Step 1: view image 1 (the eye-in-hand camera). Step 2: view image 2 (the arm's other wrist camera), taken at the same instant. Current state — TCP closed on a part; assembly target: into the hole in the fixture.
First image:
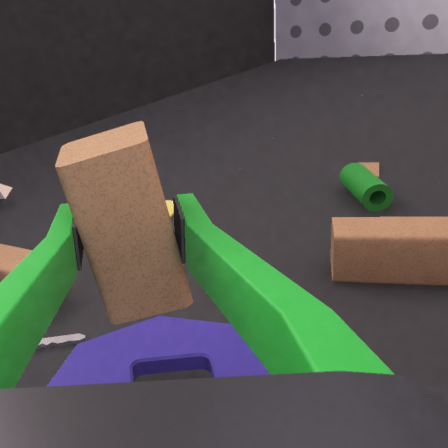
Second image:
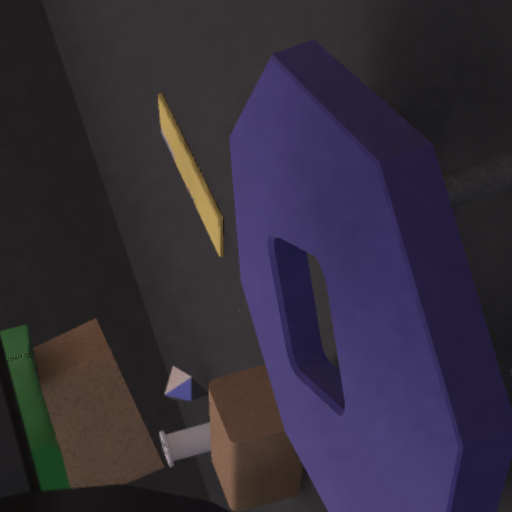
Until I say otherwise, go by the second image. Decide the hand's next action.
Tilt the part's back end 8 degrees toward the top of the picture and 3 degrees nearer to the camera, pivoting on its tip. Move the part 3 mm toward the top of the picture and 6 mm nearer to the camera. Then push it straight in.
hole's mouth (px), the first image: [174, 382]
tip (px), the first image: [148, 293]
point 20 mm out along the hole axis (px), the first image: [169, 337]
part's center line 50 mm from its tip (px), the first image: [107, 162]
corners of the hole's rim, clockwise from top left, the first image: [131, 360], [208, 353], [223, 407], [135, 415]
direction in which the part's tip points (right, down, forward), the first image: [0.31, 0.88, 0.37]
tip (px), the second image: [129, 390]
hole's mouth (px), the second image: [304, 321]
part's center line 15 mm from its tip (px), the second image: [65, 419]
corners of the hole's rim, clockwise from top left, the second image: [266, 235], [321, 263], [345, 417], [290, 367]
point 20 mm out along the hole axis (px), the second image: [203, 351]
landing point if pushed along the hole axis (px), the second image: [300, 339]
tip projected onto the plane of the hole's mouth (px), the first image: [158, 375]
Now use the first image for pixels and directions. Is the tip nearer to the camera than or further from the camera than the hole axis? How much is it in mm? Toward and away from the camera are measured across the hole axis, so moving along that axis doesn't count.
further, 4 mm
